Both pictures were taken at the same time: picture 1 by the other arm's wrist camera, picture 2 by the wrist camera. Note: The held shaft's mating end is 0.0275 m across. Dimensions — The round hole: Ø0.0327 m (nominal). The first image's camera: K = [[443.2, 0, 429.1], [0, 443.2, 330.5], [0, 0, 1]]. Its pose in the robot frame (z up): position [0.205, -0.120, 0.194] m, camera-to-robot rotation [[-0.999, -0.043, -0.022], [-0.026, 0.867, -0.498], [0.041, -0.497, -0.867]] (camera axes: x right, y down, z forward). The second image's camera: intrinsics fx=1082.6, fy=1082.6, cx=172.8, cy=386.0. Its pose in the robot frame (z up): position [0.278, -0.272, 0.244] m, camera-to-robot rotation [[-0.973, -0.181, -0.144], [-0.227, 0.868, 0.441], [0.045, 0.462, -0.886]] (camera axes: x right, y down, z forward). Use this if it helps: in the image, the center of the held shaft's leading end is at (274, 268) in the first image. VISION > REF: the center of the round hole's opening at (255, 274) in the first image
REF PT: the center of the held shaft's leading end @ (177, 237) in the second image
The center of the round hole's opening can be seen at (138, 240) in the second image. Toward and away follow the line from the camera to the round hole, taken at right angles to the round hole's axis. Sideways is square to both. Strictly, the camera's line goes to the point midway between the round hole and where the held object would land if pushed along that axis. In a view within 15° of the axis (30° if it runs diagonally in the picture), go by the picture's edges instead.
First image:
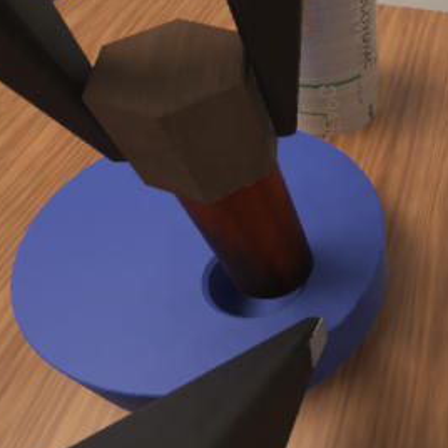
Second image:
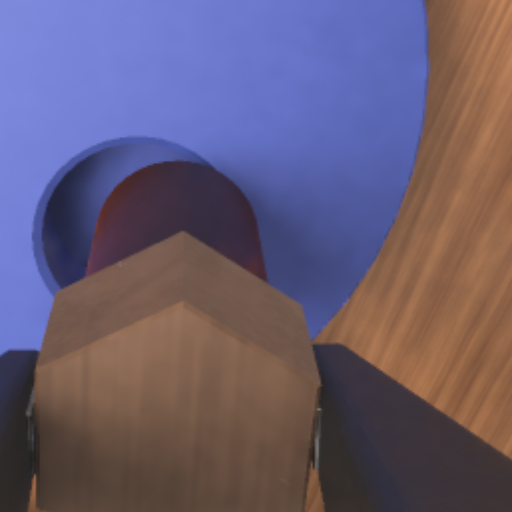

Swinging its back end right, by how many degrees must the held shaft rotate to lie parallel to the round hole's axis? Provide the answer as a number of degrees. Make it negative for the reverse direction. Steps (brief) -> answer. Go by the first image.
Tip at (274, 268)
50 mm back along its center line: (210, 144)
If it were straight, that would be at (221, 143)
The difference has a component of 10.7 px left
At about 4.26 px/mm, that's 10.7 / 4.26 = 2.5 mm
Its back end leans asin(2.5 / 50) = 3° that way, so its tip points right
=> 3
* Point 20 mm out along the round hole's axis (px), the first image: (236, 234)
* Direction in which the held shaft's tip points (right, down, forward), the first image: [0.01, 0.49, 0.87]
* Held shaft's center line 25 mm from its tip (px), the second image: (176, 294)
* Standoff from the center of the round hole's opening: 0.8 mm
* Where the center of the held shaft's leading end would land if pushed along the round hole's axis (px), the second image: (176, 236)
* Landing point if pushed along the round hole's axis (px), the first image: (275, 270)
